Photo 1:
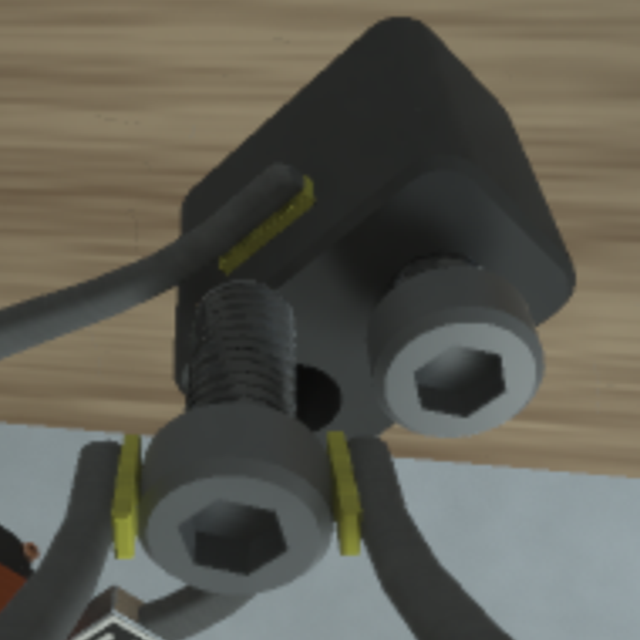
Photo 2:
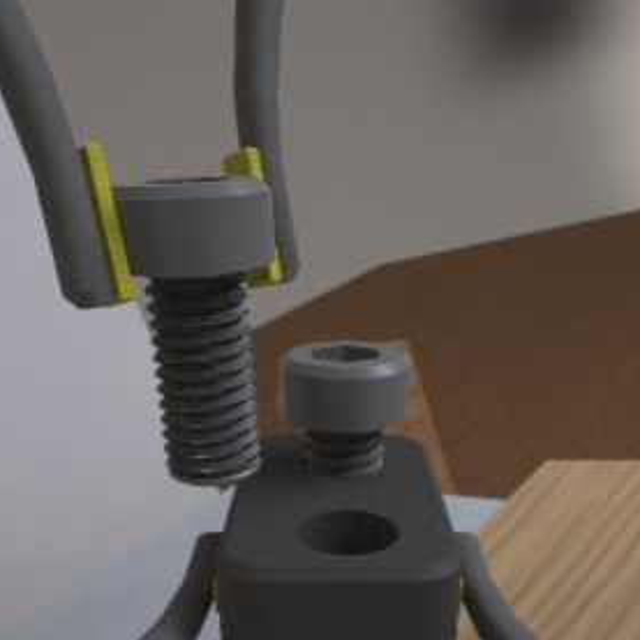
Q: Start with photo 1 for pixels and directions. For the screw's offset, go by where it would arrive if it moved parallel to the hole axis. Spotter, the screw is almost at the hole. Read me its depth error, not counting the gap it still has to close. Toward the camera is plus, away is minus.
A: +23.2 mm
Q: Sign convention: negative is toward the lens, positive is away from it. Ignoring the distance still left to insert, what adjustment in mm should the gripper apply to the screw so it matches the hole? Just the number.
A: 23.2
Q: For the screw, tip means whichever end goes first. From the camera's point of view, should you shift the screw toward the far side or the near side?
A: The far side
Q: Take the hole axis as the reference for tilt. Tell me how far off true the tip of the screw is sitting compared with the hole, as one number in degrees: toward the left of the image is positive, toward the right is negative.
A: -3°
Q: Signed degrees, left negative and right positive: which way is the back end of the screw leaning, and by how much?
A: -3°
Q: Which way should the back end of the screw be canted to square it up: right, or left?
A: It should be canted right.
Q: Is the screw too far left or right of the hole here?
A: left
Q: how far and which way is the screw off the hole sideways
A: 7.3 mm left
